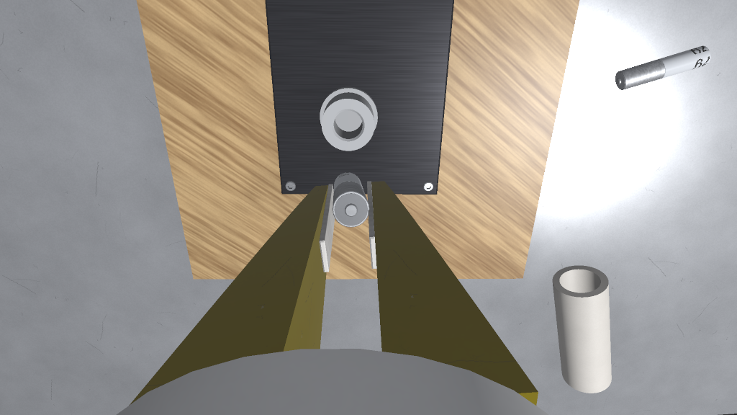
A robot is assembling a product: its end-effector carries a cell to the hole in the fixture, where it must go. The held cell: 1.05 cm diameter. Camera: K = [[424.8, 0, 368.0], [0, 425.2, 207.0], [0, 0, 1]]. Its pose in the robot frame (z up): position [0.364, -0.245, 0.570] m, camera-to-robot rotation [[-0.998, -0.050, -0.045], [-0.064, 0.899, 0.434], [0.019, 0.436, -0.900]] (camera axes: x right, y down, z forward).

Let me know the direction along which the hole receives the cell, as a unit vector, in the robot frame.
[0.00, 0.00, -1.00]
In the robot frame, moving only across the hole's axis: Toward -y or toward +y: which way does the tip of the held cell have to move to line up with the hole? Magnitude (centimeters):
-y, 1.21 cm
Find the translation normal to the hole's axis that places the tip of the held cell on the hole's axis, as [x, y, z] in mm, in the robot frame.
[1.4, -12.1, 0.0]
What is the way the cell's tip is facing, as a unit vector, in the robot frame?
[0.04, 0.25, -0.97]
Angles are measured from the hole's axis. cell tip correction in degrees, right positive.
1.7
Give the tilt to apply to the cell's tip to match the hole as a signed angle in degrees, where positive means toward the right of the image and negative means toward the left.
+1.7°
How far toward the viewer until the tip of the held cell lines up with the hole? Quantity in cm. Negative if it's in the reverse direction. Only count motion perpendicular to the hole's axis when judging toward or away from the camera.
1.21
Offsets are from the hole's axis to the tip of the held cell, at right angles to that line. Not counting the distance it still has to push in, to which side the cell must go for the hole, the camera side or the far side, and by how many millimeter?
To the camera side, 12.1 mm.
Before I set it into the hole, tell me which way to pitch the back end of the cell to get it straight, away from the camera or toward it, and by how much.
Away from the camera by 14.3°
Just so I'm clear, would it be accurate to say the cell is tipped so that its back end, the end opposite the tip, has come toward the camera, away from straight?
Yes
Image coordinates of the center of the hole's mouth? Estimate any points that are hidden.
(348, 125)
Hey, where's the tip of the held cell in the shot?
(347, 185)
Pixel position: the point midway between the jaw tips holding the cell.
(351, 195)
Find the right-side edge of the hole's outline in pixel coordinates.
(362, 126)
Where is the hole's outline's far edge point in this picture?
(347, 139)
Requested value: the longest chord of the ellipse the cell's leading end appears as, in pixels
26 px
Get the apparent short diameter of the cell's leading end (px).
26 px
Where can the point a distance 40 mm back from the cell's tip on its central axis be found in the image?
(350, 206)
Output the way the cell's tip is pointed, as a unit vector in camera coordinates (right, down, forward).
[-0.07, -0.20, 0.98]
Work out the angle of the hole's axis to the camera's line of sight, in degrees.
15.0°
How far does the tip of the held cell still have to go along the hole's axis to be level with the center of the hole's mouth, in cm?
Hard to tell from nearly end-on: roughly 3.70 to 5.80 cm. A look from the side would help.
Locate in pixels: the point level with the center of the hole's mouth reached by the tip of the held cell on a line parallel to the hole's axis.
(349, 150)
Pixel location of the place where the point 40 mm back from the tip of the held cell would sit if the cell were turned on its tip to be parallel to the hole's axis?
(344, 237)
